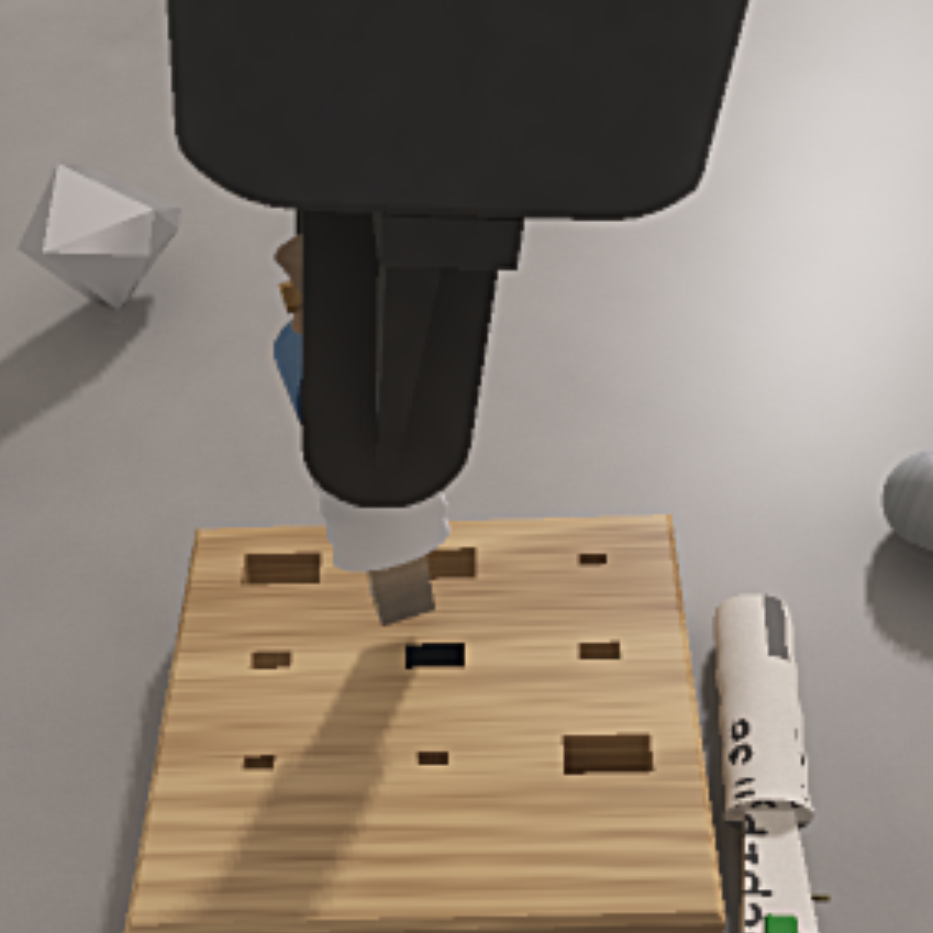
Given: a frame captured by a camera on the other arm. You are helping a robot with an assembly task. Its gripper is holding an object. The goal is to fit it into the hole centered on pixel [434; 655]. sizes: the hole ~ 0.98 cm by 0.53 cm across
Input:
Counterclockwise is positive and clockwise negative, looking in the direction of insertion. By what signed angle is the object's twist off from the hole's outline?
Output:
+19°
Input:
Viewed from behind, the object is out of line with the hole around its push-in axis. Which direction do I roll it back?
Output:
Clockwise
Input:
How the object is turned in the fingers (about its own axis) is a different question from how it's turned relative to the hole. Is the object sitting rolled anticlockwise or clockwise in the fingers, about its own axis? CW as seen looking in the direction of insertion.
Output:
Anticlockwise
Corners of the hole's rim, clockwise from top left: [405, 644], [464, 642], [464, 667], [404, 668]
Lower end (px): [404, 609]
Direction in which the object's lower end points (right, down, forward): [0.10, 0.61, 0.79]
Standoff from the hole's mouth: 3.9 mm
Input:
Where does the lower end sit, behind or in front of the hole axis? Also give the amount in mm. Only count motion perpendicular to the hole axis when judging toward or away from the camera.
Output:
7.4 mm behind
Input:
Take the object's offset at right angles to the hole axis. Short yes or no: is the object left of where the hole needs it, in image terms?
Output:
Yes
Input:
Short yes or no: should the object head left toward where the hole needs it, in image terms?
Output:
No
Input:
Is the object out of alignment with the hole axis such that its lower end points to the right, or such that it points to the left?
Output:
Right
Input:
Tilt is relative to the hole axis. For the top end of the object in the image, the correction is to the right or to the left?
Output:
right
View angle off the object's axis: 43°
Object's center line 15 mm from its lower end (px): [391, 545]
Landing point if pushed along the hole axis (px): [406, 624]
